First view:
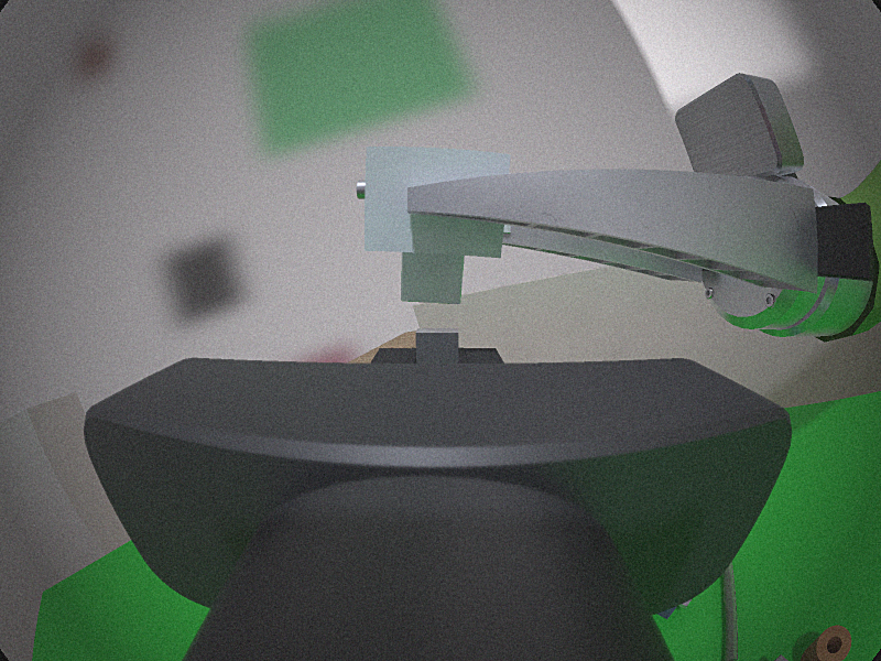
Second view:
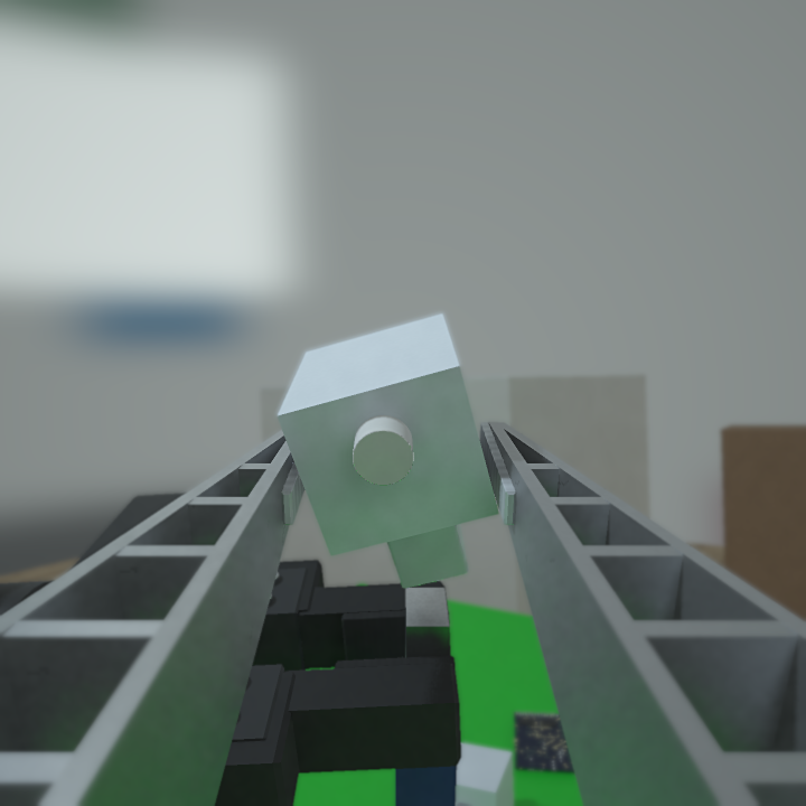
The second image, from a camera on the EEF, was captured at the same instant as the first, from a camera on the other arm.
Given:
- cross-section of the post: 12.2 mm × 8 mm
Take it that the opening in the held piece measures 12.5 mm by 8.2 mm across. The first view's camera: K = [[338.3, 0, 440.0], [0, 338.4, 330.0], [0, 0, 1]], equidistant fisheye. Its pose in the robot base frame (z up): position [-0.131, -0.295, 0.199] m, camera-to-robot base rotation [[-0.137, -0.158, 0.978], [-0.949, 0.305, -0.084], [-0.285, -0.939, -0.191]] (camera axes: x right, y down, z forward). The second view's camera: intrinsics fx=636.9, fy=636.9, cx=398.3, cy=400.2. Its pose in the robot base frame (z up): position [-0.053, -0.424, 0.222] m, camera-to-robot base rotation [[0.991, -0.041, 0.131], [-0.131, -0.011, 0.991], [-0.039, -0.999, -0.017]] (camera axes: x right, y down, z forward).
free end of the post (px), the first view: [437, 330]
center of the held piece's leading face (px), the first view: [431, 295]
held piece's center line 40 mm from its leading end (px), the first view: [438, 157]
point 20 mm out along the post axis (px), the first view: [437, 262]
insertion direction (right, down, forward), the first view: [0.00, 0.99, 0.16]
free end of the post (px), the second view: [426, 606]
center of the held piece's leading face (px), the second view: [433, 555]
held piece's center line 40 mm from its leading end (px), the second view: [372, 363]
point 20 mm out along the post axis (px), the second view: [427, 513]
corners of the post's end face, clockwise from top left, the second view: [405, 587], [444, 587], [449, 626], [406, 626]
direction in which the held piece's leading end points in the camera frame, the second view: [0.28, 0.90, 0.34]
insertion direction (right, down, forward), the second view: [0.00, 0.95, 0.30]
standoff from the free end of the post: 10 mm
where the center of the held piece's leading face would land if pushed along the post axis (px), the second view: [432, 600]
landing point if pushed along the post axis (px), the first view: [431, 329]

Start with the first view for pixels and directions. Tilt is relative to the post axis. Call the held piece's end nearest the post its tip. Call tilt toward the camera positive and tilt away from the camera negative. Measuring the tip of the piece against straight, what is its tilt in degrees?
-16°

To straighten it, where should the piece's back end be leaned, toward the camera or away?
It should be leaned away from the camera.

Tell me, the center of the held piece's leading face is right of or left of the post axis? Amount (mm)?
left, 2 mm

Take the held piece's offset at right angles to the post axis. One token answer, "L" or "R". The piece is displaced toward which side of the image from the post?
L

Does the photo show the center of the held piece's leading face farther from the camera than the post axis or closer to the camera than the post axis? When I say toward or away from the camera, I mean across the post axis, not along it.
farther

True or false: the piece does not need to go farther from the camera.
True

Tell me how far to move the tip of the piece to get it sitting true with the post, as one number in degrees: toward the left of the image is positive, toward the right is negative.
-3°

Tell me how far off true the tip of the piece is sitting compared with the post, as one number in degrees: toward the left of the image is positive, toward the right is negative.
3°
